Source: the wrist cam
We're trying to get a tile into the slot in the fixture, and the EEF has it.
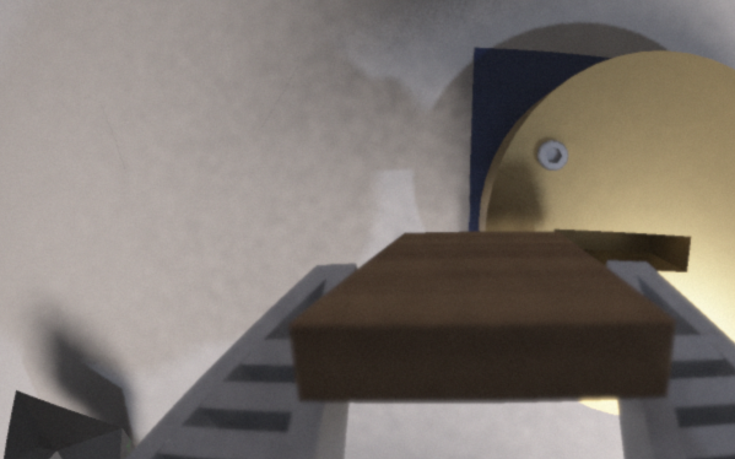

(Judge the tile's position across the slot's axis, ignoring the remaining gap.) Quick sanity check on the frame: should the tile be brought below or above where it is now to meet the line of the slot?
Below
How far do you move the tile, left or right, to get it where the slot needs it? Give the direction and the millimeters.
27.3 mm right
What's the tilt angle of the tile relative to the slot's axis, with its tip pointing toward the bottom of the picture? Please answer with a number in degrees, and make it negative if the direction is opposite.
2
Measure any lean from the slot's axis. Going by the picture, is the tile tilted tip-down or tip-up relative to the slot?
tip-down
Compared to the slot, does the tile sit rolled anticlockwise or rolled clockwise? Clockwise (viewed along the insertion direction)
Anticlockwise
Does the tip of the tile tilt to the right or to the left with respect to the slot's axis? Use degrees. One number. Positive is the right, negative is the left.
2
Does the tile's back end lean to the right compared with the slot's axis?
No
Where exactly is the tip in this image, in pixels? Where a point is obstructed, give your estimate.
(481, 247)
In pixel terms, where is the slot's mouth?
(624, 251)
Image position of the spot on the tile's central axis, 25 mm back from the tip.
(481, 276)
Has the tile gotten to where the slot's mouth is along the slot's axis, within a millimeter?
No
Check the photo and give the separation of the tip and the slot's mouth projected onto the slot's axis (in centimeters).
0.57 cm
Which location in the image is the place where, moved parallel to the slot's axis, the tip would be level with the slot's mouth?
(480, 242)
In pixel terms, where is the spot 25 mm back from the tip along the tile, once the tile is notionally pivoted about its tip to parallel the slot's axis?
(490, 282)
